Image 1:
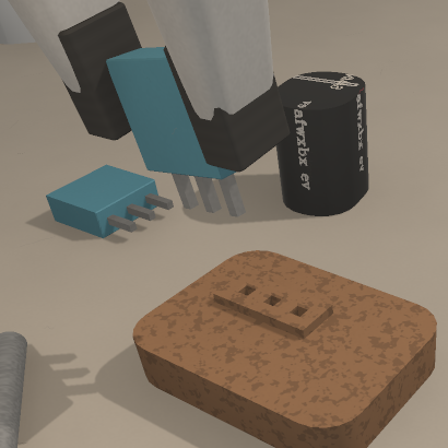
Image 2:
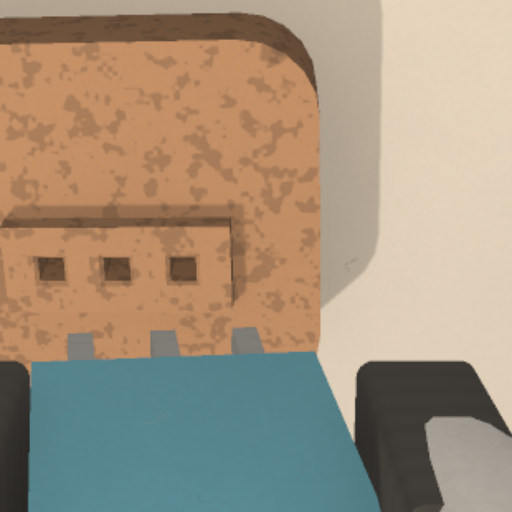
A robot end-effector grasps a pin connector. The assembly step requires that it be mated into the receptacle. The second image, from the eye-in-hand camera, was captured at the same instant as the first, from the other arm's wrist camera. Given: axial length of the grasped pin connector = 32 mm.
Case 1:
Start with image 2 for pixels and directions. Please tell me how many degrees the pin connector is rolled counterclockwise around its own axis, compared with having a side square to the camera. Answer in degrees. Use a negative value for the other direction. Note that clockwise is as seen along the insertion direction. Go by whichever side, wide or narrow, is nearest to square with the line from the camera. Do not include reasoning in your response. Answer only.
-11
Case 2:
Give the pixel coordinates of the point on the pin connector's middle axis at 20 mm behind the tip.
[187, 474]
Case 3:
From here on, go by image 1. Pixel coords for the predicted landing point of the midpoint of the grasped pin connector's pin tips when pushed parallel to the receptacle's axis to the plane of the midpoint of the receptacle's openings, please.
[232, 299]
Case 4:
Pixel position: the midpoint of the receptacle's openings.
[272, 299]
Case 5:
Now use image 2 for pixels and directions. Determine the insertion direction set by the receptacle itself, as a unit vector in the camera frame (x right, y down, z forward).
[0.07, -0.34, 0.94]
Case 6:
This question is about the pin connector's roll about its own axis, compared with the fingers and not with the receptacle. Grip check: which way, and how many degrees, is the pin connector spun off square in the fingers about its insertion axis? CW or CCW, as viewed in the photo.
CW 2°
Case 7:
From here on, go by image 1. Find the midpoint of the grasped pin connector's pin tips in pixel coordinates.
[214, 210]
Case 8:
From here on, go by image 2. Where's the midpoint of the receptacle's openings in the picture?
[116, 270]
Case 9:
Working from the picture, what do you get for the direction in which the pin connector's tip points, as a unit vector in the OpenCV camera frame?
[-0.13, -0.34, 0.93]
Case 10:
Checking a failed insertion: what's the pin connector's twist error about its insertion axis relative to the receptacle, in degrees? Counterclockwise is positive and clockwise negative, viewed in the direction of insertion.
-5°
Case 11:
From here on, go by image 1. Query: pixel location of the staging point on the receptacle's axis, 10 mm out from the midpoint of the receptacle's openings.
[266, 263]
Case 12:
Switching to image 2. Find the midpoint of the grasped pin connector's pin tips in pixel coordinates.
[162, 341]
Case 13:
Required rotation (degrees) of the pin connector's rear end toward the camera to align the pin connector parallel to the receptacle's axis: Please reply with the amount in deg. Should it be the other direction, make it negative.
-3
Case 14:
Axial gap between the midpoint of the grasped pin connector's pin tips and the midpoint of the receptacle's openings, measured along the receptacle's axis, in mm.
23.8 mm
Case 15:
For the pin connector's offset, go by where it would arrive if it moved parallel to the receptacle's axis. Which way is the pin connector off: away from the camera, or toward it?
toward
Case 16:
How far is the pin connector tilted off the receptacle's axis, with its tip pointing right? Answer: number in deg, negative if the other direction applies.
-11
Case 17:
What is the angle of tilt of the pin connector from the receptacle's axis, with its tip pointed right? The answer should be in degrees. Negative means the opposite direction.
-11
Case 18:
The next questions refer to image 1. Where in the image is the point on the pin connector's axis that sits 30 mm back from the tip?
[164, 64]
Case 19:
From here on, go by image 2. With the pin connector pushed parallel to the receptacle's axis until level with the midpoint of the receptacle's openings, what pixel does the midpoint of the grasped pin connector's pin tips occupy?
[182, 232]
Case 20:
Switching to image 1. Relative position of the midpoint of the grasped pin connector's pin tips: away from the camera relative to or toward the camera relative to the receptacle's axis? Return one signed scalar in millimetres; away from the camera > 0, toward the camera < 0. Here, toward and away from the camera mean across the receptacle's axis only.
2.4
